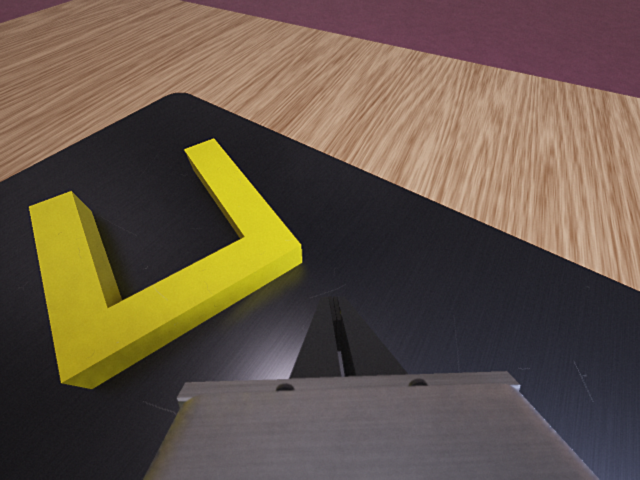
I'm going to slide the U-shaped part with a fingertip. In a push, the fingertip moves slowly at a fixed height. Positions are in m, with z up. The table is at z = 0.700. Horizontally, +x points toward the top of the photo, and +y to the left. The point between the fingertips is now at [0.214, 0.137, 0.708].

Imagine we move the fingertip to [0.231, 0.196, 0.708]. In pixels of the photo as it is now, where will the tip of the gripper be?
[215, 277]

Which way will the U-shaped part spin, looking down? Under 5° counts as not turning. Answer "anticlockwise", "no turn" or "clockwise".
no turn

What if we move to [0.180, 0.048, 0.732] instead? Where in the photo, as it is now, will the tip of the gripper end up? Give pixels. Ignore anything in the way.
[603, 382]

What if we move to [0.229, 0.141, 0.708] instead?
[324, 281]
